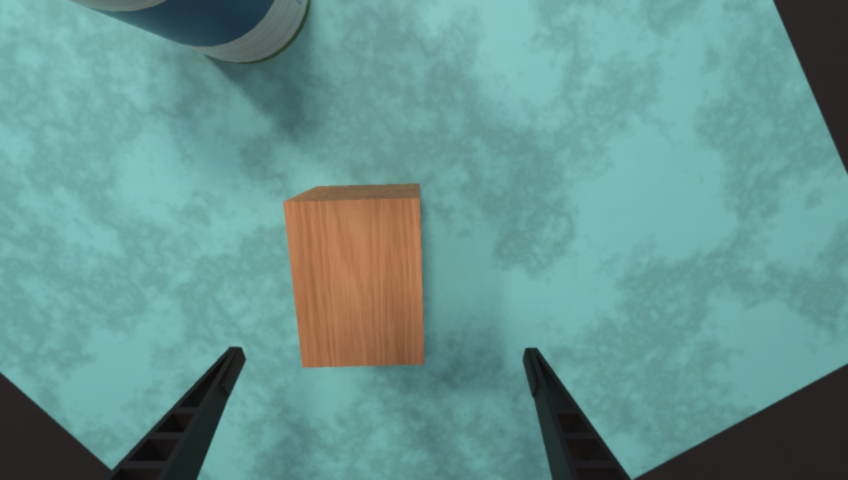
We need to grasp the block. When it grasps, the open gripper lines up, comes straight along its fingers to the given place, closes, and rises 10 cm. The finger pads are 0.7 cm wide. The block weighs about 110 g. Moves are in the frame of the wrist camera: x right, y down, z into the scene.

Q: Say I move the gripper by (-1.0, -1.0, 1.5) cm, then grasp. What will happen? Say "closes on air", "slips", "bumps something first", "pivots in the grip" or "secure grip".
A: closes on air

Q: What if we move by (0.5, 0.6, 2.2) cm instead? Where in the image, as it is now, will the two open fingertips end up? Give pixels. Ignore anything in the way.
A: (282, 351) and (522, 352)

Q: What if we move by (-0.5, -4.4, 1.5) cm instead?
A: (247, 229) and (499, 230)
